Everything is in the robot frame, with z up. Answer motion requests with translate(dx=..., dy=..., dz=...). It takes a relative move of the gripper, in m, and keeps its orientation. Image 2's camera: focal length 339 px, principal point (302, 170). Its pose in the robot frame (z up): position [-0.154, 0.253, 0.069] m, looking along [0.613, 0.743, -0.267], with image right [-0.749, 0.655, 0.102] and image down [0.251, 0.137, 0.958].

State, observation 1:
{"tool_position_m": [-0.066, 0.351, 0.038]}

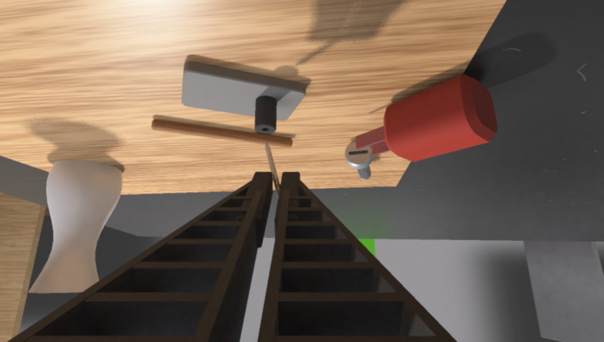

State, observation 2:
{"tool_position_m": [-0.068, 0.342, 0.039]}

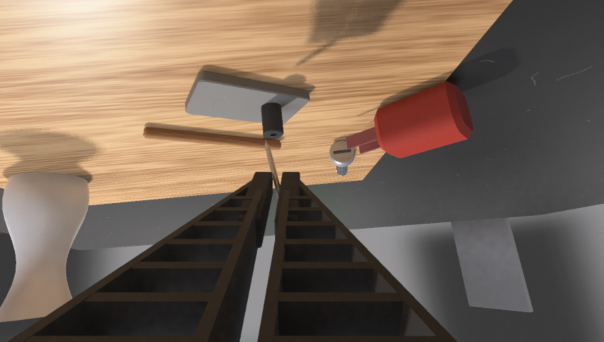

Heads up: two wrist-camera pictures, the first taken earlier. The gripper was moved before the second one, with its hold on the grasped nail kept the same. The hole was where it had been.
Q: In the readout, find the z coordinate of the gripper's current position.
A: 0.039
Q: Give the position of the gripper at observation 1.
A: [-0.066, 0.351, 0.038]
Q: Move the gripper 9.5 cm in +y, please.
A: translate(dx=0.000, dy=0.095, dz=0.000)
